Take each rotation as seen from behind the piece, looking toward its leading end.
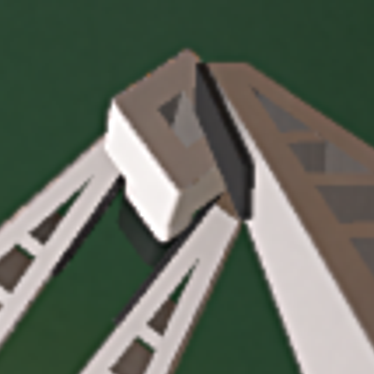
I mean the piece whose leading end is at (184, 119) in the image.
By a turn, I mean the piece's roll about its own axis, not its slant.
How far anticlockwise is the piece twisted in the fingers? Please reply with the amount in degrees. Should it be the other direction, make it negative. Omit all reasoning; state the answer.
18
